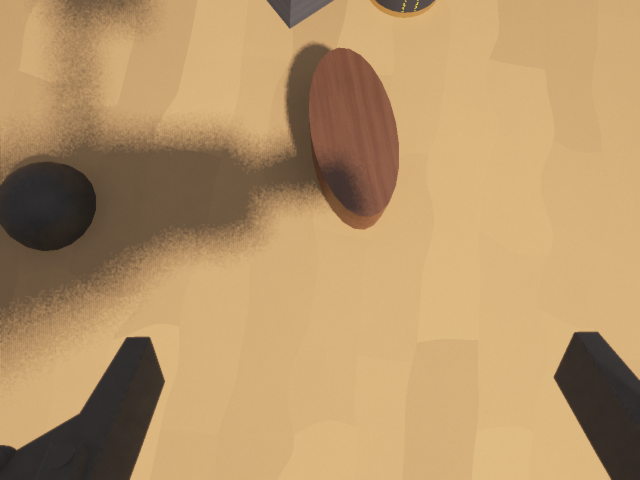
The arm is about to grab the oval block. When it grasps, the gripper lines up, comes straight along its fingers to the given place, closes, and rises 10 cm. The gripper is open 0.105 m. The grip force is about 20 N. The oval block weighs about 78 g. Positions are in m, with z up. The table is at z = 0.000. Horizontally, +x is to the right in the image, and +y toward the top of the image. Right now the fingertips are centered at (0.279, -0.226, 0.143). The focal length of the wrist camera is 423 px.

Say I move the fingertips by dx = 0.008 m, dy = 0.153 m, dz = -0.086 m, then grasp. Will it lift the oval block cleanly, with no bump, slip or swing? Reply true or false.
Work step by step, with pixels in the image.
Open fingertips: (255, 45) and (454, 43)
Their height above the table: 0.057 m
Way in: clear.
Between the pads: nothing. They close 0.025 m to the side of it.
Answer: false
